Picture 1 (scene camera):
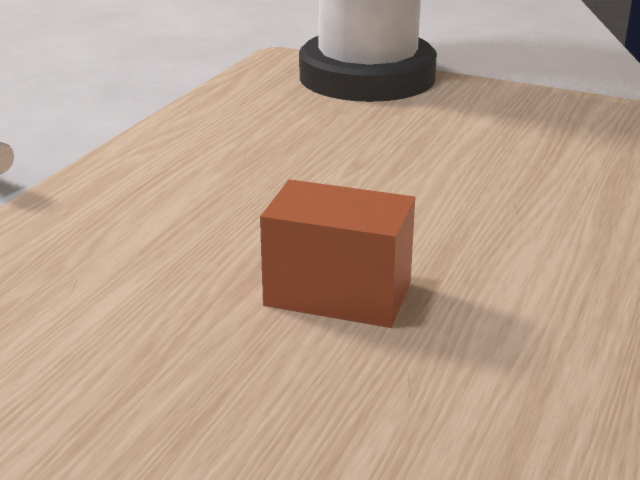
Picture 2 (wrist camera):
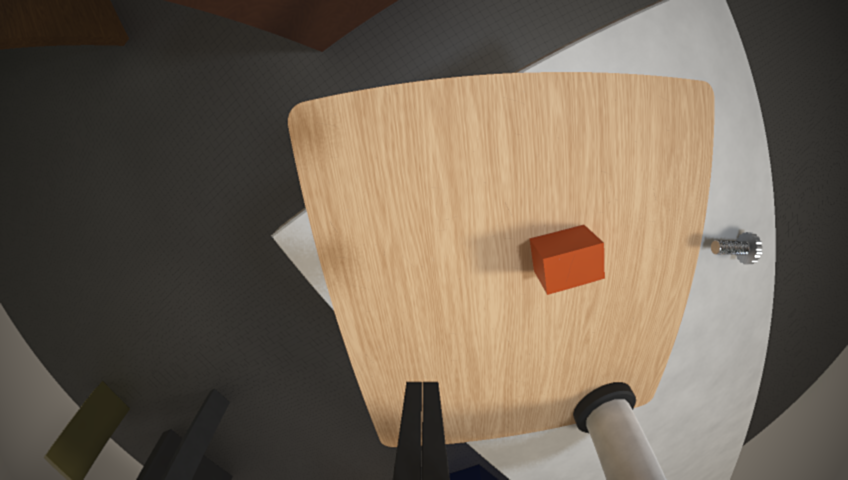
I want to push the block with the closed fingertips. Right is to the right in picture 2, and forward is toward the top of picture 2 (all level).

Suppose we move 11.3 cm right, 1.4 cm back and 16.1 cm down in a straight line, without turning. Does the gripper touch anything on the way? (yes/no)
no
